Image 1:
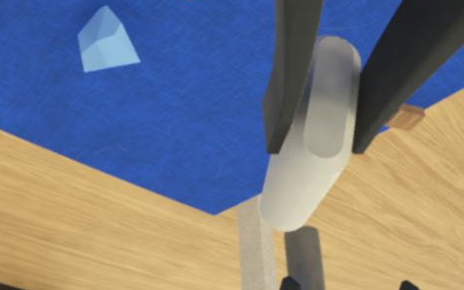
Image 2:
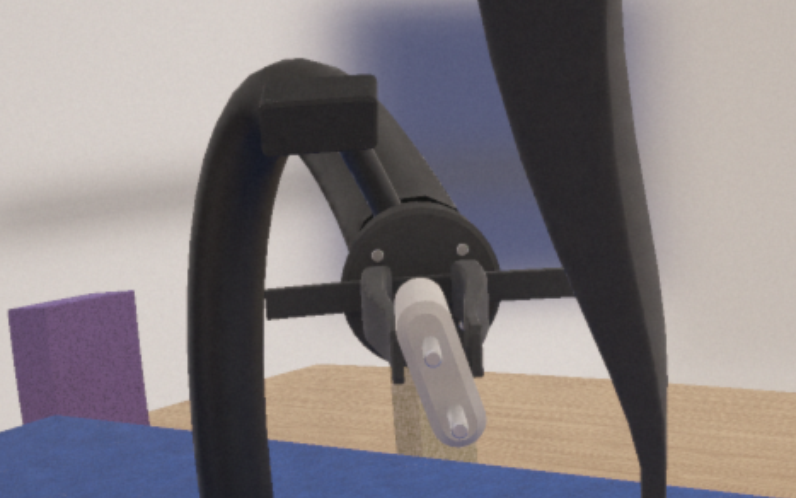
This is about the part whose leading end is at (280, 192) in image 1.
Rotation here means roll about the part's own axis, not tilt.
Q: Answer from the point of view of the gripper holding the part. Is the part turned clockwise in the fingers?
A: yes

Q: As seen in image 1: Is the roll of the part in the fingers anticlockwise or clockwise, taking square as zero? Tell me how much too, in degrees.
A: clockwise, 16°

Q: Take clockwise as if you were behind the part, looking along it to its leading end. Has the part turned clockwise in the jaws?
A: yes

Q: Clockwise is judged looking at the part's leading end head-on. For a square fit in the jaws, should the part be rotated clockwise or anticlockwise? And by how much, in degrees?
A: clockwise, 16°
